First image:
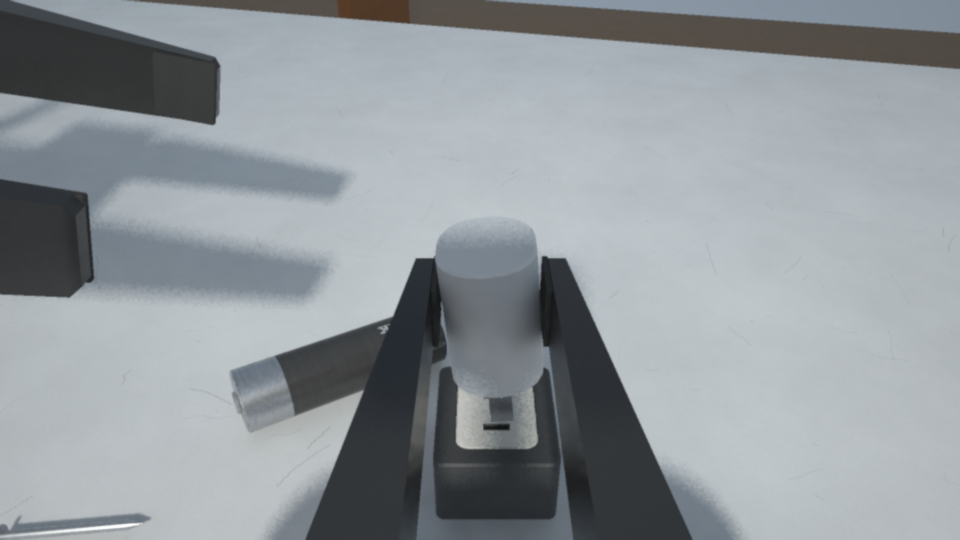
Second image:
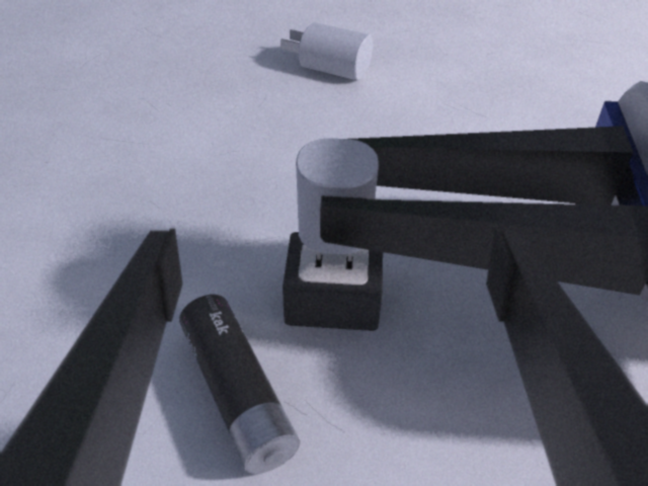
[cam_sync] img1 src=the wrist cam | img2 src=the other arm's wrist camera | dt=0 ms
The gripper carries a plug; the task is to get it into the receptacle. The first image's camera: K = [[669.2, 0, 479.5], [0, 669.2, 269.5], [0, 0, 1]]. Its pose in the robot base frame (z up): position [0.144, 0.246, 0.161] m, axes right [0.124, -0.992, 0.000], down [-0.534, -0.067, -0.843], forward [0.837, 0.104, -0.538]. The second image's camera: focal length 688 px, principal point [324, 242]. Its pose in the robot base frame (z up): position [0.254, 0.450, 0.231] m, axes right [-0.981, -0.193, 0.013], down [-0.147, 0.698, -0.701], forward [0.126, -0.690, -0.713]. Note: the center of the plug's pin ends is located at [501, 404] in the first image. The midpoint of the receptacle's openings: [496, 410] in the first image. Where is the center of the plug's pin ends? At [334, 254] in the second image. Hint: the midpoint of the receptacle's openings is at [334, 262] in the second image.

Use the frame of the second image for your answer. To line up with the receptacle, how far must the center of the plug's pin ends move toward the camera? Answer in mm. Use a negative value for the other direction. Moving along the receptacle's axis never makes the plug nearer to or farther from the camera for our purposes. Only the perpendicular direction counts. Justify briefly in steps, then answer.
The second image: tip at [334, 254], receptacle at [334, 262]
The first image: tip at [501, 404], receptacle at [496, 410]
Let g be the gap along the axis, d the offset away from the second image's camera, and s the offset to the right in the second image
s ≈ 0.1 mm
In the second image it looks 2.9 mm out along the axis: 0.68 g + 0.73 d = 2.9
In the first image it looks 1.6 mm across the axis (right is positive): 1.0 d + 0.07 s = 1.6
Solving: g = 2.6 mm, d = 1.6 mm
Answer: +1.6
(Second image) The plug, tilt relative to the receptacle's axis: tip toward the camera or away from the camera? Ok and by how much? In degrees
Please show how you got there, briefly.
Tip at [334, 254]
50 mm back along its center line: [336, 168]
If it were straight, that would be at [338, 159]
The difference has a component of 8.1 px toward the camera
At about 1.76 px/mm, that's 8.1 / 1.76 = 4.6 mm
Its tail end leans asin(4.6 / 50) = 5° that way, so its tip points away from the camera
Answer: away, 5 deg
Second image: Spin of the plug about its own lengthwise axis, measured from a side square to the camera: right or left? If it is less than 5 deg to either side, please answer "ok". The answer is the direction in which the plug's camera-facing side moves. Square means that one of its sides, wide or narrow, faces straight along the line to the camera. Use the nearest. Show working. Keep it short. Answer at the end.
Across its tip, its midline runs from [317, 253] to [351, 255]
Square to the camera, that would run from [317, 254] to [351, 255]
So it's rolled about 2° left
Answer: ok
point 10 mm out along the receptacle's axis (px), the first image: [496, 384]
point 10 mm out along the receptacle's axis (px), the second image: [334, 245]
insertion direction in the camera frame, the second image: [-0.01, 0.70, 0.71]
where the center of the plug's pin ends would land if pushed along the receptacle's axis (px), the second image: [334, 259]
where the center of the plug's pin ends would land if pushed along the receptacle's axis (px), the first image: [501, 410]
